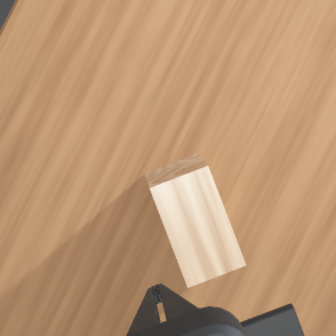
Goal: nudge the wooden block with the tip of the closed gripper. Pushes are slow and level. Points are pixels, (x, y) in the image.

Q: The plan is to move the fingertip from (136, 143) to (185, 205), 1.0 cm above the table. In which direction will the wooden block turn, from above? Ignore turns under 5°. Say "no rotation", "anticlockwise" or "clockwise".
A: no rotation
